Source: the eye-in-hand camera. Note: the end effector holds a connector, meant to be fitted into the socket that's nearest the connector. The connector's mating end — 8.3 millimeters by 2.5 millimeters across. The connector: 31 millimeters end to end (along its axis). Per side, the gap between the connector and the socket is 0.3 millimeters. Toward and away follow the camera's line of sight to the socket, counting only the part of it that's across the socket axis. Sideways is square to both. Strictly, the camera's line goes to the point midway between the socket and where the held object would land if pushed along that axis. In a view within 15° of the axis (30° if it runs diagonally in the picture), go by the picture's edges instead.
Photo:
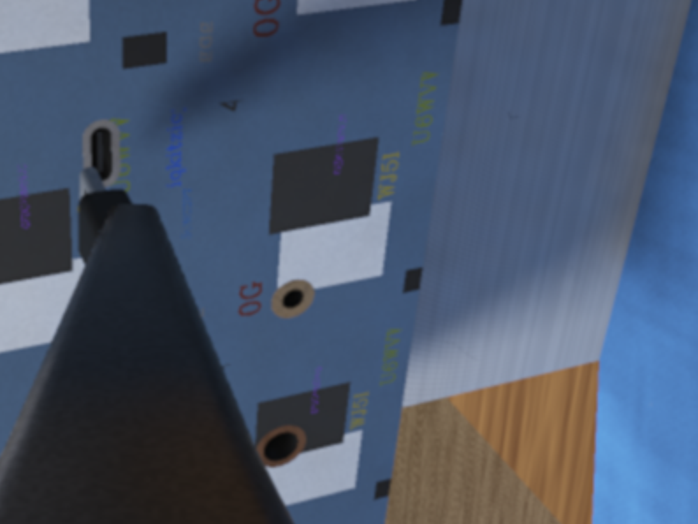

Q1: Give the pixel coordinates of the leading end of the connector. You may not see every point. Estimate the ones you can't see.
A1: [87, 191]

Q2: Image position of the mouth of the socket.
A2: [101, 154]

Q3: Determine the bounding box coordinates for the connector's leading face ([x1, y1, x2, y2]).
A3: [78, 166, 96, 215]

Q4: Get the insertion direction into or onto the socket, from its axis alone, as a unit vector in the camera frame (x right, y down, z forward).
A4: [-0.31, -0.47, 0.83]

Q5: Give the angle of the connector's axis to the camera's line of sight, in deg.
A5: 38

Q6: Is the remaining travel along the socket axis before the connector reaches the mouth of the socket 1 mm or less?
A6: no

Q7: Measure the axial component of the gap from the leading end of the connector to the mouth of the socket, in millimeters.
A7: 7.1

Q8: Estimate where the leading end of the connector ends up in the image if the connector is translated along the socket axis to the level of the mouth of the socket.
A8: [74, 166]

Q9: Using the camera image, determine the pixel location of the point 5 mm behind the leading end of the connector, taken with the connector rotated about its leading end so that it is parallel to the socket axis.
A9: [97, 209]

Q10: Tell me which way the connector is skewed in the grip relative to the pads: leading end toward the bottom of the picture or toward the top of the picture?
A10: up

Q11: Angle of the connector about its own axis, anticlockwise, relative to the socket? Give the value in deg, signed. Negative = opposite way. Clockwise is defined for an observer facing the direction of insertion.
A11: -1

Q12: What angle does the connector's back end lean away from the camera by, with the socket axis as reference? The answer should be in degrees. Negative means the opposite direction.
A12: 4

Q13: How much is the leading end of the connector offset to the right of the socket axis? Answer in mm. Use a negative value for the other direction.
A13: -4.2

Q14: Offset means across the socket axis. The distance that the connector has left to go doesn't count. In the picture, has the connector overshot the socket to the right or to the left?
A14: It has overshot to the left.

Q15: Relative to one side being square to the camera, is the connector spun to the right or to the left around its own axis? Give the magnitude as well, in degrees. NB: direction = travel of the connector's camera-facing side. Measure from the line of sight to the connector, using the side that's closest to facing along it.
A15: 21° right
